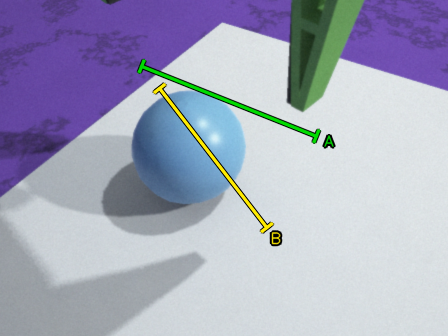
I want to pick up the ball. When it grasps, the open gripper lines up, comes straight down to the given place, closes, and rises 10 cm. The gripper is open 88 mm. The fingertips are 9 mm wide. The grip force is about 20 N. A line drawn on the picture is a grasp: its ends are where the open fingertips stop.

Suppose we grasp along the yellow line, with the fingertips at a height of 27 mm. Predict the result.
It's held firmly, and lifts cleanly.
